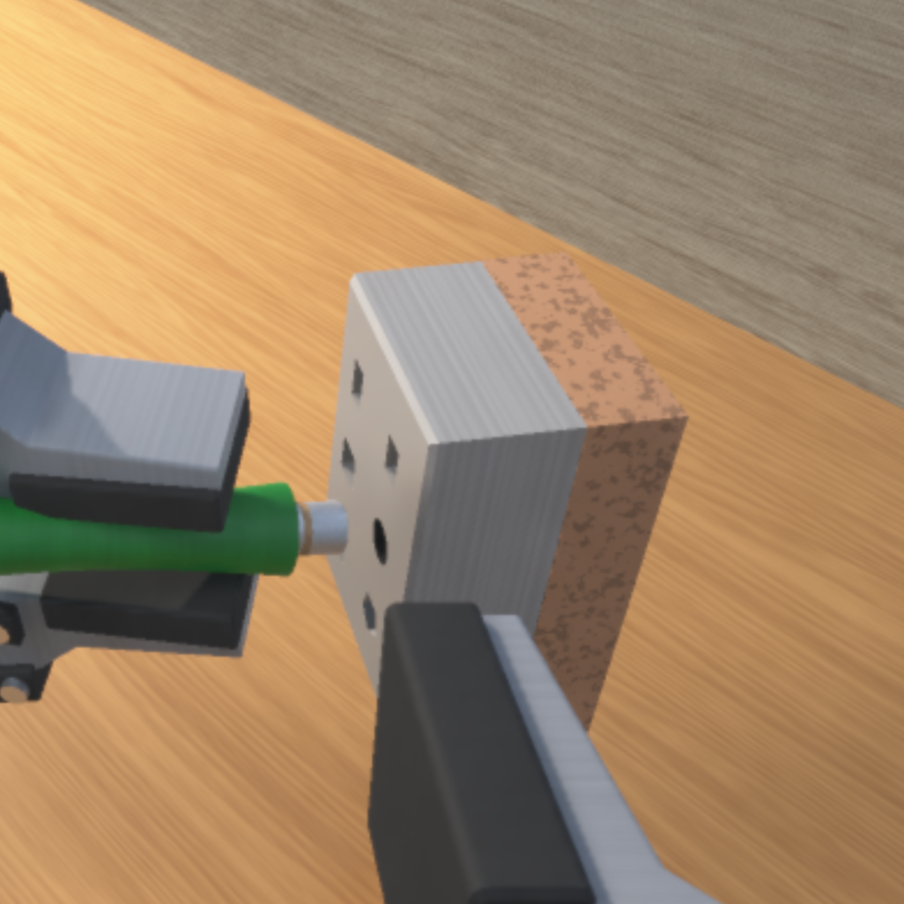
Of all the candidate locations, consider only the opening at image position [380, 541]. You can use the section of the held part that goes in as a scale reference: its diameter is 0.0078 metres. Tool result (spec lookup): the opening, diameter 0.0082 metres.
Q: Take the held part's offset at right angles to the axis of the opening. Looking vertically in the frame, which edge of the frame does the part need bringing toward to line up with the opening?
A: The bottom edge

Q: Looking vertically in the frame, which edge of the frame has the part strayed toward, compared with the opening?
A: The top edge

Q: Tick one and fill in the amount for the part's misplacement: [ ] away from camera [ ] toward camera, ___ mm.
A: Toward camera, 33.9 mm

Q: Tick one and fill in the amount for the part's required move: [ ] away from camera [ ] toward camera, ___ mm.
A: Away from camera, 33.9 mm

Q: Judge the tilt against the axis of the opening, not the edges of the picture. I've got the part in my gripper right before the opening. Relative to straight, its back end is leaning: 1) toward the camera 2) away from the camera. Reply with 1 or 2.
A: 1

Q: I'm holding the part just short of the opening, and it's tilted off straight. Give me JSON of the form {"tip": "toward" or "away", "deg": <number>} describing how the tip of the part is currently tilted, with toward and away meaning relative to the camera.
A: {"tip": "away", "deg": 7}

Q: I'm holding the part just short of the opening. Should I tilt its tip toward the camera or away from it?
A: Toward the camera.

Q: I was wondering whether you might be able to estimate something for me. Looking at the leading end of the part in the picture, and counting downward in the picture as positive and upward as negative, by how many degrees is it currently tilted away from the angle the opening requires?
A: +5°

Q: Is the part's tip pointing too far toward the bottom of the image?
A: Yes

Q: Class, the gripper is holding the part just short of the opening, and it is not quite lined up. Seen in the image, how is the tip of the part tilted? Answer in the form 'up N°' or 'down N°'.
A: down 5°
